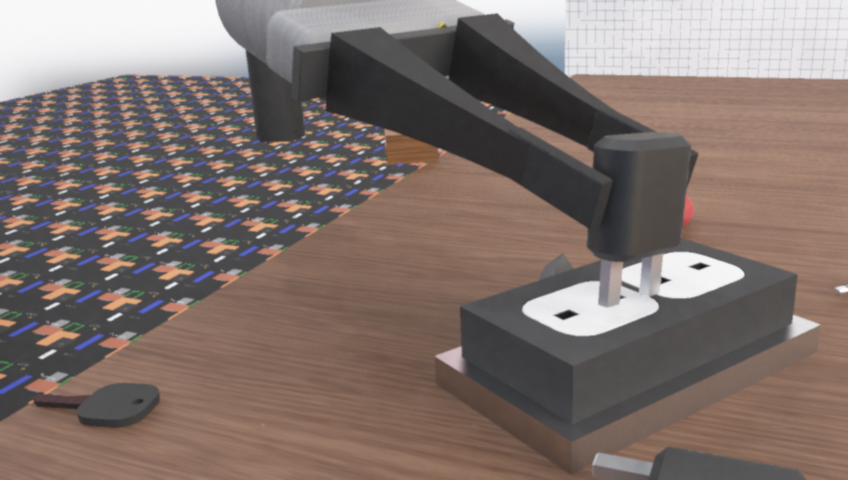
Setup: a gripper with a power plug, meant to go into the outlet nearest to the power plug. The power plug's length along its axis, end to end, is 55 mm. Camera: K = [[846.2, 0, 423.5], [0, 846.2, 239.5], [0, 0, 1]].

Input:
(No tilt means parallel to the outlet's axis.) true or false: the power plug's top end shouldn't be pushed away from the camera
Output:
true

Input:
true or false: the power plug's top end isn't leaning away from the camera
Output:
false

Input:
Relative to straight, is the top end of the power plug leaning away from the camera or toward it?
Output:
It leans 7 degrees away from the camera.

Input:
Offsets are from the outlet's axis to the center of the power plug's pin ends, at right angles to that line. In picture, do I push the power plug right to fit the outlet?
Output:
No

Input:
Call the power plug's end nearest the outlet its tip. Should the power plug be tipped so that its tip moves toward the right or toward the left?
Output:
Its tip should move toward the right.

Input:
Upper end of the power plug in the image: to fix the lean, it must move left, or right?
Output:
left
